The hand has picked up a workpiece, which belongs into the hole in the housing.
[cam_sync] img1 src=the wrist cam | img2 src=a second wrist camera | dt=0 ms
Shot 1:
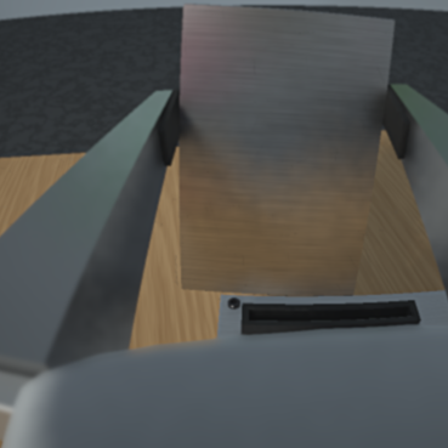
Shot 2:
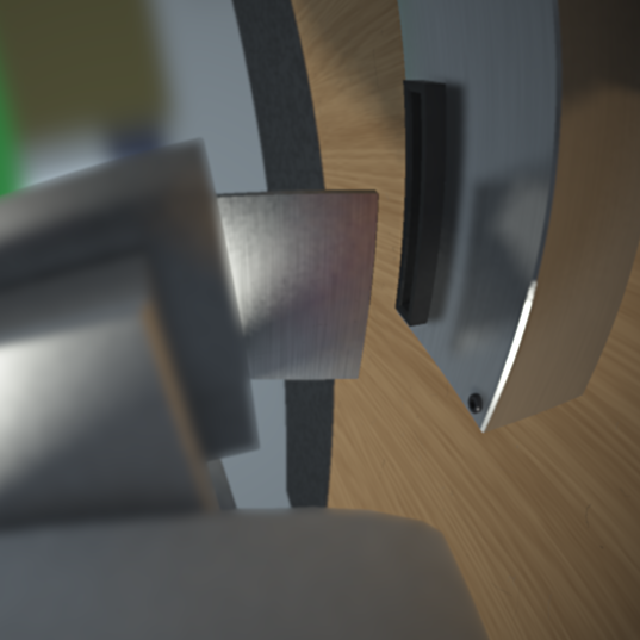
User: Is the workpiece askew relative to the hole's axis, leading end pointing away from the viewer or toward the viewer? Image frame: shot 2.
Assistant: toward

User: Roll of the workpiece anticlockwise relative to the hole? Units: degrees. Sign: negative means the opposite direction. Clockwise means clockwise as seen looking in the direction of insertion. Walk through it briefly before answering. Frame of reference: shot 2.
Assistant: Across its leading end, its midline runs from (357, 375) to (377, 191)
Matched to the hole, that would run from (357, 375) to (377, 191)
So it's rolled about 0°
=> 0

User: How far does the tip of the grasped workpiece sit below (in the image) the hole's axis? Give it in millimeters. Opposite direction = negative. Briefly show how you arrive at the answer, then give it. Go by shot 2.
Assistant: Leading end at (369, 294), hole at (413, 210)
Gap along the axis ≈ 11.4 mm
Pushed straight in, it lands at (404, 288)
Its miss has a component of 76.6 px toward the bottom of the picture
Scale that way ≈ 3.71 px/mm
Offset = 76.6 / 3.71 = 20.6 mm
=> 20.6

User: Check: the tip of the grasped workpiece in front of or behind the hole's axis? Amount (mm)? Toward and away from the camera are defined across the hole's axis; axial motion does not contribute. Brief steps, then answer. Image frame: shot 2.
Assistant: Shot 2: leading end at (369, 294), hole at (413, 210)
Shot 1: leading end at (268, 292), hole at (332, 314)
Let g be the gap along the axis, d the offset away from shot 2's camera, and s the offset downward in shot 2
s ≈ 20.6 mm
In shot 2 it looks 14.9 mm out along the axis: 0.87 g + 0.5 d - 0.05 s = 14.9
In shot 1 it looks -23.2 mm across the axis (right is positive): -0.7 d - 0.71 s = -23.2
Solving: g = 11.3 mm, d = 12.2 mm
=> 12.2 mm behind

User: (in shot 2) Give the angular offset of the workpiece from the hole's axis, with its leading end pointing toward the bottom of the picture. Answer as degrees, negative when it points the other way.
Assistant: 7

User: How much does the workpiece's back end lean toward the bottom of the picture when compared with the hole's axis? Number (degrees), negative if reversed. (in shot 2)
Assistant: -7
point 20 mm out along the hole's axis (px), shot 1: (340, 277)
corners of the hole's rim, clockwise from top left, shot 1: (249, 308), (409, 305), (412, 315), (248, 319)
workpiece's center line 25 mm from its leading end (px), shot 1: (273, 230)
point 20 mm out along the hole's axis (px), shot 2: (345, 217)
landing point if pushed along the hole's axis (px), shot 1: (266, 312)
